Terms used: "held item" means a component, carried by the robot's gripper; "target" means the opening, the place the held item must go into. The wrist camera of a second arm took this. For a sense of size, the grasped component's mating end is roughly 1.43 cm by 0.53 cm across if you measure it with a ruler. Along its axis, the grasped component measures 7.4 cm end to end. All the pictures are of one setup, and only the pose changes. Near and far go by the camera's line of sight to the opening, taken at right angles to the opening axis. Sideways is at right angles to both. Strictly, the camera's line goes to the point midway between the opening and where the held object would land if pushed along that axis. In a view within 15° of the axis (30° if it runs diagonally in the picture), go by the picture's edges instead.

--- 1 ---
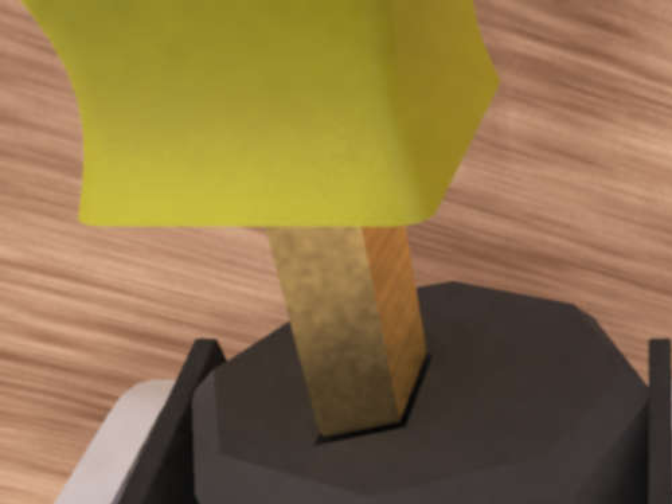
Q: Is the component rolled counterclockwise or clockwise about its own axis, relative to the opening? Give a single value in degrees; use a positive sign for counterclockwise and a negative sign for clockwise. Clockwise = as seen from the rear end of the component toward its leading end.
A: 0
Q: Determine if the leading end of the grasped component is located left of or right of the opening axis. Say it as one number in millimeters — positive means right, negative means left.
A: 0.0
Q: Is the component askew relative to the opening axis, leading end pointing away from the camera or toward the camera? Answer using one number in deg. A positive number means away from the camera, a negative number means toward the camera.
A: 0
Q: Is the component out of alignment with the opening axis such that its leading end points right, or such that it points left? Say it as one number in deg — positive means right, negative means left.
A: 0
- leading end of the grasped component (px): (380, 387)

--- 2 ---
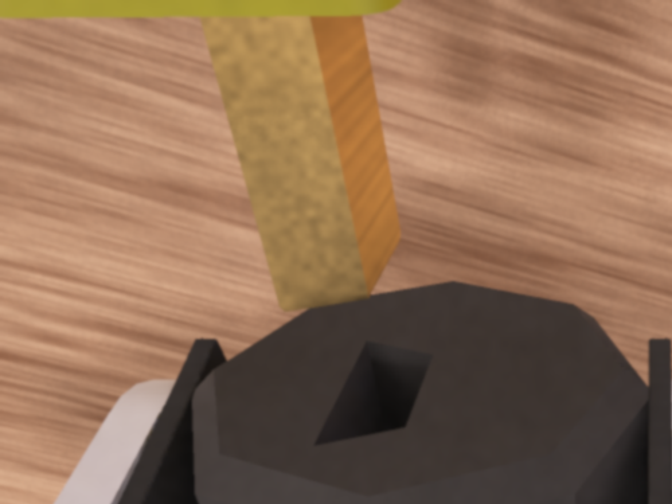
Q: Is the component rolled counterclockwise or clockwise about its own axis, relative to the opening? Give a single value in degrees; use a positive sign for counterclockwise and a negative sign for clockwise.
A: 0
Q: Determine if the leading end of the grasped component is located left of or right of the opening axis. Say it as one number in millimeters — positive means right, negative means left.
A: -0.4
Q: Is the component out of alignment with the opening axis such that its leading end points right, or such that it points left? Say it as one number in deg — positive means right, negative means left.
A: 0
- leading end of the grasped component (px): (350, 268)

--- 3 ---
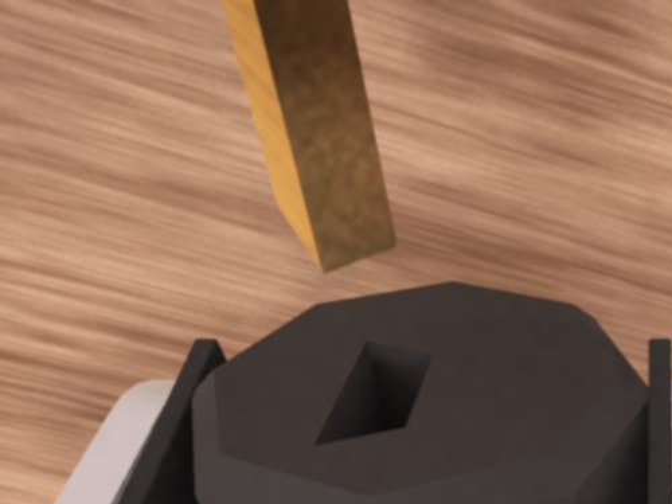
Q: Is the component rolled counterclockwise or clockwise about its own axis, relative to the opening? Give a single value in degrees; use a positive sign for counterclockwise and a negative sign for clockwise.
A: 29
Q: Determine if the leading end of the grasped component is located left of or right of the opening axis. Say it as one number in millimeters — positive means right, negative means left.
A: -0.7
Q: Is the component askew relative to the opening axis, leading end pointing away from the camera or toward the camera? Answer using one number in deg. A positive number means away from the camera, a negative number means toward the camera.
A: -2
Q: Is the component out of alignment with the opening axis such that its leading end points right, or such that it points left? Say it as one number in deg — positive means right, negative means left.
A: 1
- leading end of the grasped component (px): (338, 232)

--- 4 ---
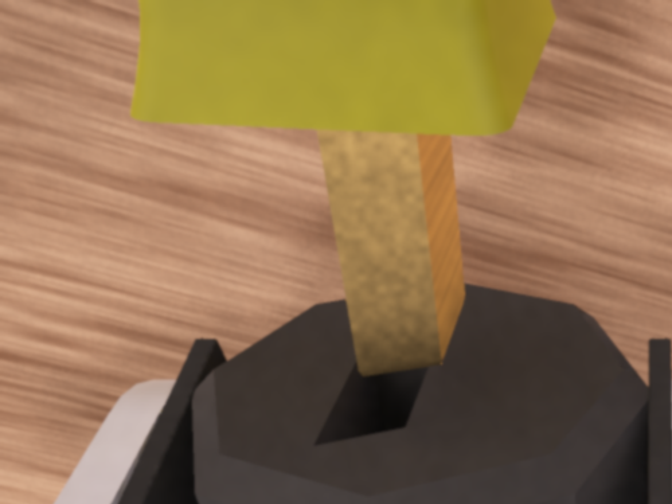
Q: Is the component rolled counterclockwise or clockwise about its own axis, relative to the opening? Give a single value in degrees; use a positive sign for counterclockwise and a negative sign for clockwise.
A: 0
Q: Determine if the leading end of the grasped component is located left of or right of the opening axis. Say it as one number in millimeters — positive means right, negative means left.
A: 3.6
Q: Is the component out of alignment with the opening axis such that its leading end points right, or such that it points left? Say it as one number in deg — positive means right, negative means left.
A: -2
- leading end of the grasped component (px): (419, 330)

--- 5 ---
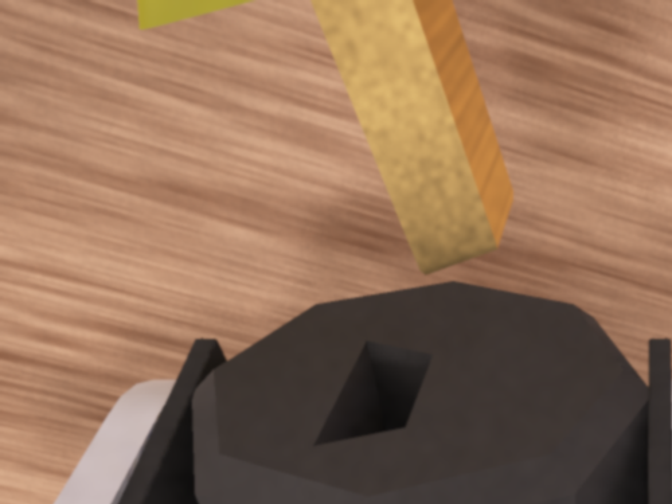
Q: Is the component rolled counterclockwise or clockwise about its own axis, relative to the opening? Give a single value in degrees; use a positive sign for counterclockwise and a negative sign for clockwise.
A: 0
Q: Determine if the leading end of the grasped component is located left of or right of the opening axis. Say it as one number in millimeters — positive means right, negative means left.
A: 8.8
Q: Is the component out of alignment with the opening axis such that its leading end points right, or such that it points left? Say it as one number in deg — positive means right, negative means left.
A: 12
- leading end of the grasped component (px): (474, 229)

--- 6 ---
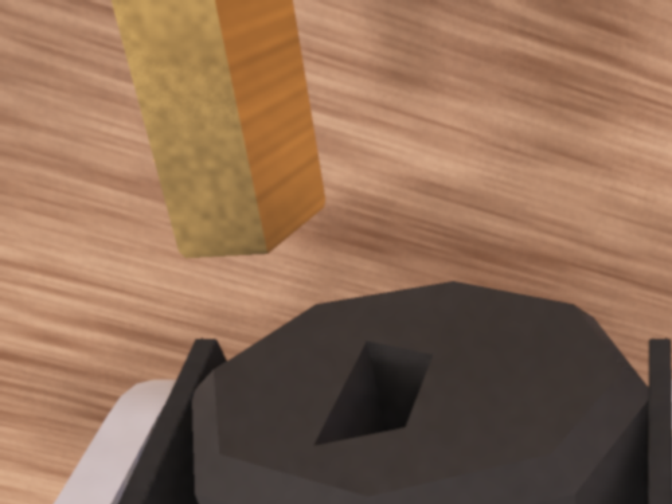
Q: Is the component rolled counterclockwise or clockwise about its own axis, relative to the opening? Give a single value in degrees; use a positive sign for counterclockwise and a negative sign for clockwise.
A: -7
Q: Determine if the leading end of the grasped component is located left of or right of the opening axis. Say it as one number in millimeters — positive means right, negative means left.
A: -5.5
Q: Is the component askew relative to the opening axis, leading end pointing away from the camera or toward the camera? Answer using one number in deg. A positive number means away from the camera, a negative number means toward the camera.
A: 0
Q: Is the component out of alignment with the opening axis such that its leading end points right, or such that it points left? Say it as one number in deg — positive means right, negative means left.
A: -3
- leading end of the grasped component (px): (265, 226)

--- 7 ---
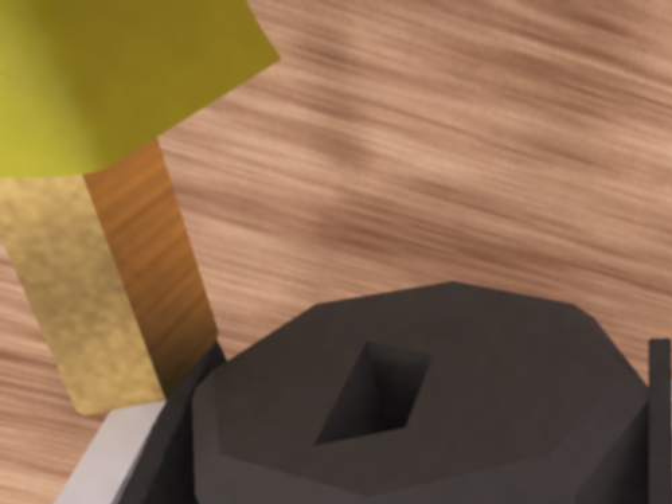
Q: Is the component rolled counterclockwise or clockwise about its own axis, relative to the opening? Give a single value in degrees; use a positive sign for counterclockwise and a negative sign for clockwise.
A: 0
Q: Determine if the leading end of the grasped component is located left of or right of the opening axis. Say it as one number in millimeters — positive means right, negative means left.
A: -15.0
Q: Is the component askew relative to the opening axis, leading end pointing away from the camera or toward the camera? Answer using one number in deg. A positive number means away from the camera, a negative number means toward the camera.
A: -2
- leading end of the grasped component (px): (160, 368)

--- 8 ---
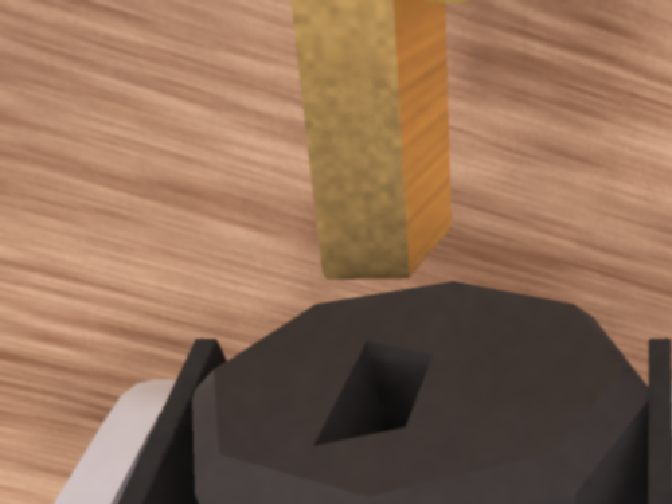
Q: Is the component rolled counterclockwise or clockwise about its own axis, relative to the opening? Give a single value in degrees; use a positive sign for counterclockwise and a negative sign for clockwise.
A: -6
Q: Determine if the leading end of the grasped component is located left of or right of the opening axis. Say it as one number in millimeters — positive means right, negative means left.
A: 3.1
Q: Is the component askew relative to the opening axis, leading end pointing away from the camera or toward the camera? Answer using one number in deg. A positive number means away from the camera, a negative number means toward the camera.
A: 0
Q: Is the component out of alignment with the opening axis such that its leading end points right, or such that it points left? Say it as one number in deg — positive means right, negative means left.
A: -6
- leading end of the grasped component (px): (396, 248)
